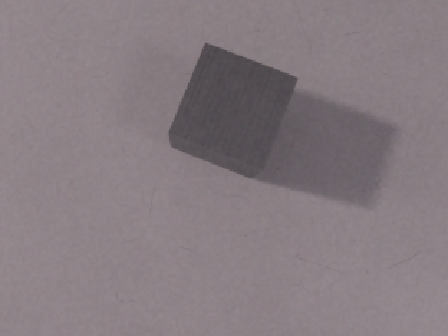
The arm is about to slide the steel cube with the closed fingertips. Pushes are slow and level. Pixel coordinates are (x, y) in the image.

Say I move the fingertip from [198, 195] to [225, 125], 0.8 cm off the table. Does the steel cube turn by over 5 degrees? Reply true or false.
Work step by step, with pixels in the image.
In the image, it goes mostly up.
The center of mass is at [229, 115]. Projected to the push's height, it's at [227, 120].
The push's line passes through the center of mass.
Pushing up, through the center of mass, slides it with almost no turn.
Answer: false
